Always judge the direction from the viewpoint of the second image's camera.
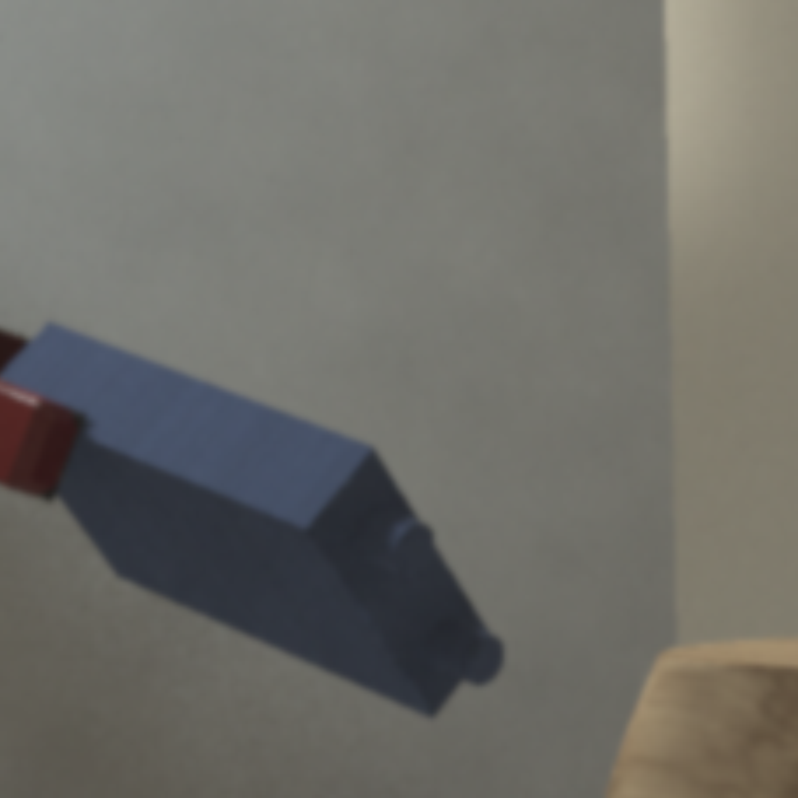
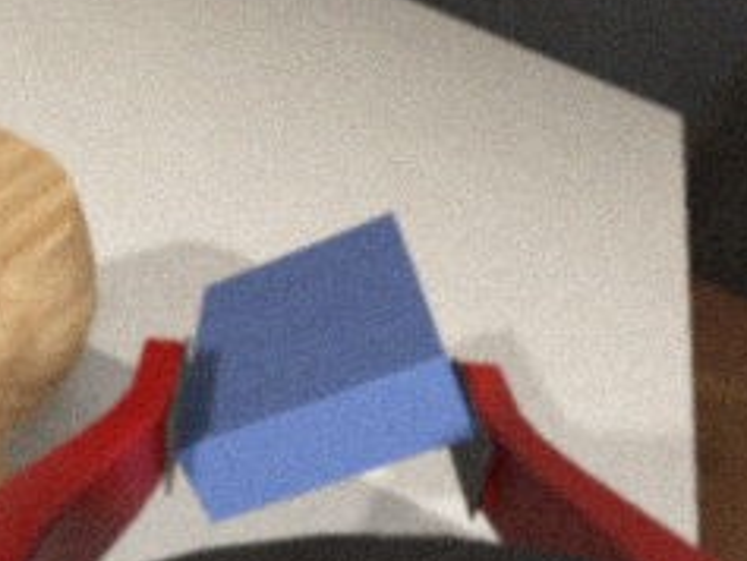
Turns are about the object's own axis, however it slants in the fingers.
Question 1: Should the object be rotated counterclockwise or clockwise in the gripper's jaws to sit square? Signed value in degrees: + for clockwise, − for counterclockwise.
27.7
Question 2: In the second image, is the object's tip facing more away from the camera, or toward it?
away
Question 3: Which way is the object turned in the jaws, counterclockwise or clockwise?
counterclockwise
